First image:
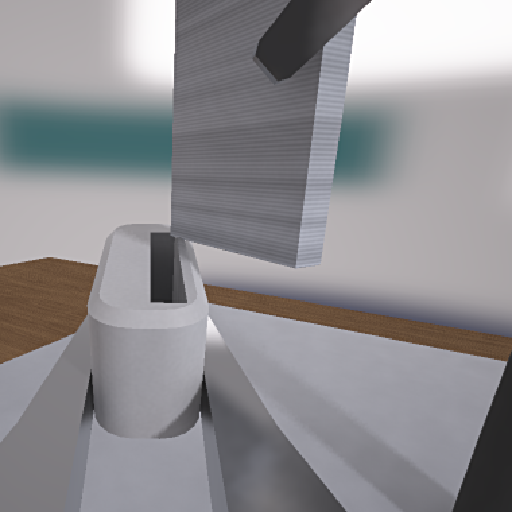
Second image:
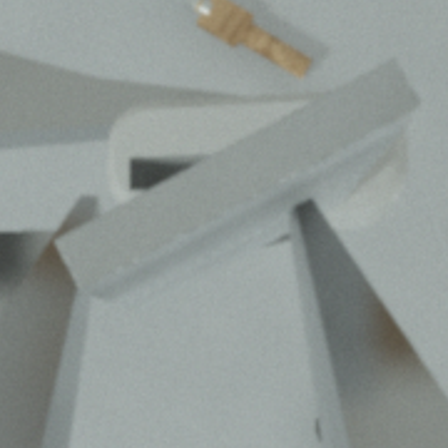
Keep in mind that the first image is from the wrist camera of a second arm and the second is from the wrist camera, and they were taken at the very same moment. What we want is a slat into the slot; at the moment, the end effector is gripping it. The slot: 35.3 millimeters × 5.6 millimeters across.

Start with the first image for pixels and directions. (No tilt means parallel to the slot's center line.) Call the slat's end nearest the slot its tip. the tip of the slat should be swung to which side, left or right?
left

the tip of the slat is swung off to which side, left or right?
right

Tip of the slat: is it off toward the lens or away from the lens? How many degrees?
Toward the lens, 9°

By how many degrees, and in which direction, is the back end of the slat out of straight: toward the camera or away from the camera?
9°, away from the camera

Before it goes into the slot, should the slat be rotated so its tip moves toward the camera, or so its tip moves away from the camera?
It should be rotated so its tip moves away from the camera.

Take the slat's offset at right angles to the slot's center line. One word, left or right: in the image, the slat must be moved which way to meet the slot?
left
